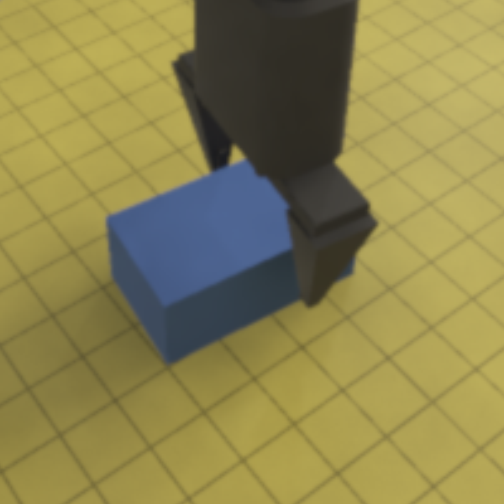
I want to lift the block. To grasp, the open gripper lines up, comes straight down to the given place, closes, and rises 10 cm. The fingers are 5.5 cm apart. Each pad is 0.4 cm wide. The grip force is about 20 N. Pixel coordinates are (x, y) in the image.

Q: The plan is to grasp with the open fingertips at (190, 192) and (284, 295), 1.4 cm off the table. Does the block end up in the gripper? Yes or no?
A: Yes
